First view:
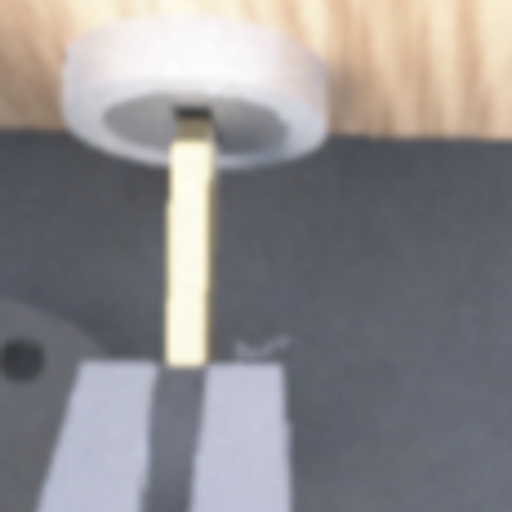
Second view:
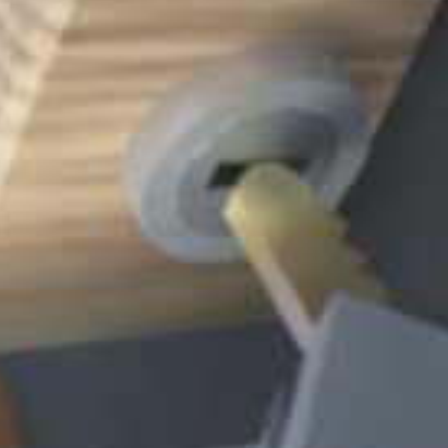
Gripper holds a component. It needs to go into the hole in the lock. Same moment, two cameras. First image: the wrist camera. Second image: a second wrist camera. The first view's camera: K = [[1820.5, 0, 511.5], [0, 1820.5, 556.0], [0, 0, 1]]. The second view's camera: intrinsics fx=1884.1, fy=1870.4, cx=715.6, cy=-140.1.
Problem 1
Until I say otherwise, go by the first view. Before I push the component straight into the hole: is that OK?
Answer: Yes. It's lined up and straight, so slide it straight in.
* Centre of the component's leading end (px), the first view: (197, 126)
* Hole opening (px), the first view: (197, 124)
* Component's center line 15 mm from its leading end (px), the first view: (193, 314)
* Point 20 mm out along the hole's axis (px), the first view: (192, 376)
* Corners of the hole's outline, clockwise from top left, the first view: (169, 103), (211, 103), (222, 145), (183, 144)
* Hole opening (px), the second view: (259, 172)
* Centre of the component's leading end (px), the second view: (259, 173)
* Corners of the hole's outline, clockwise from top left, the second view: (217, 161), (313, 155), (300, 183), (204, 189)
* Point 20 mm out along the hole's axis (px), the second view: (365, 347)
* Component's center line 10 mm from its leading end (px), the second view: (310, 258)
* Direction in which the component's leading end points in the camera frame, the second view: [-0.55, -0.58, 0.60]
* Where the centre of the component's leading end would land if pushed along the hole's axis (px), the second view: (259, 172)
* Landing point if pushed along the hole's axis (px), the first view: (197, 124)
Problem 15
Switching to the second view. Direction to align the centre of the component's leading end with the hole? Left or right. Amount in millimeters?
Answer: 0.0 mm
